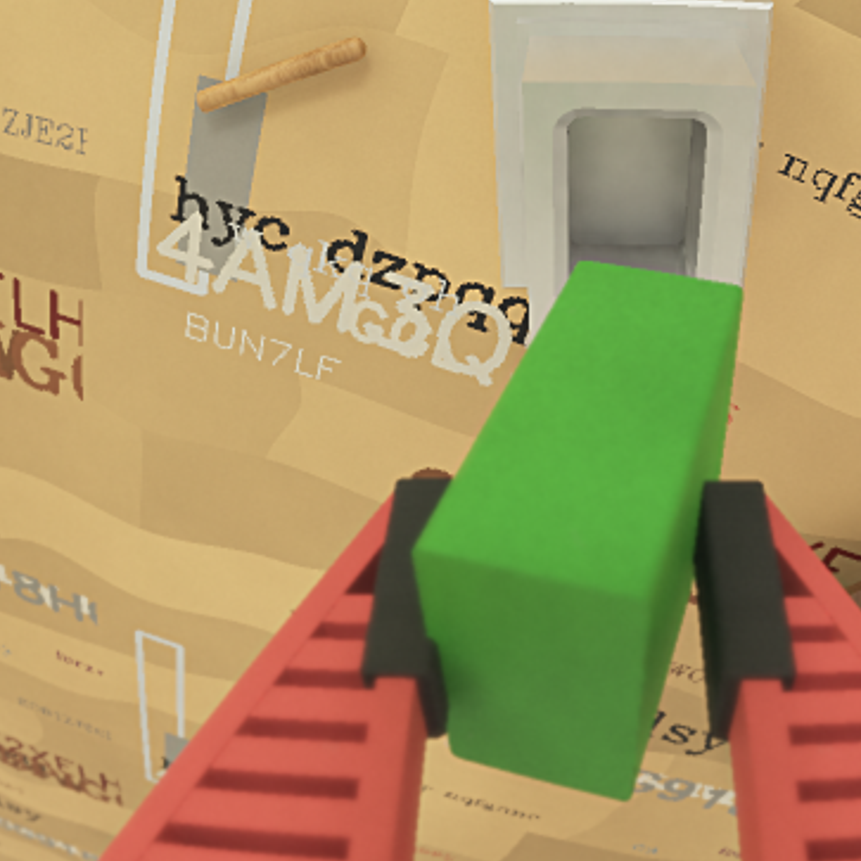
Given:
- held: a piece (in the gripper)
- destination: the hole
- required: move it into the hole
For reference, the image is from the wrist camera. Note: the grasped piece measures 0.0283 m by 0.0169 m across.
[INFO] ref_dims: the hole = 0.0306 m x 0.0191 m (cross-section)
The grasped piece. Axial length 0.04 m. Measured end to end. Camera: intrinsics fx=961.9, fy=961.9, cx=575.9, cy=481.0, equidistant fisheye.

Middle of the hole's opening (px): [635, 222]
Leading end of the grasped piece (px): [652, 386]
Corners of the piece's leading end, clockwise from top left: [576, 258], [745, 285], [717, 497], [575, 469]
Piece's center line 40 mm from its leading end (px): [534, 689]
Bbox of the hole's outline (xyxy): [567, 122, 710, 312]
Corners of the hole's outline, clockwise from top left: [567, 122], [710, 124], [694, 312], [567, 311]
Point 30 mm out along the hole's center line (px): [646, 342]
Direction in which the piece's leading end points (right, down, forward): [0.28, -0.66, 0.70]
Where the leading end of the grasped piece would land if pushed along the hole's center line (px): [635, 210]
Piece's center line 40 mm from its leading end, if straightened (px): [678, 706]

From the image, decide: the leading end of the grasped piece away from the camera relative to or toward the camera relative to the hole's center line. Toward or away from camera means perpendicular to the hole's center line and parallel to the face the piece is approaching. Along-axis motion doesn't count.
Toward

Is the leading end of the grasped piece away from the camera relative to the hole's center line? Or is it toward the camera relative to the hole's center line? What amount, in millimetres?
Toward, 2 mm

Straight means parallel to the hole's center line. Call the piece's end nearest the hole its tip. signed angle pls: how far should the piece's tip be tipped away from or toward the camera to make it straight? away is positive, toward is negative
-2°

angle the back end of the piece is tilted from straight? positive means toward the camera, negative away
+2°

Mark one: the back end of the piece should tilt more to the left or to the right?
right
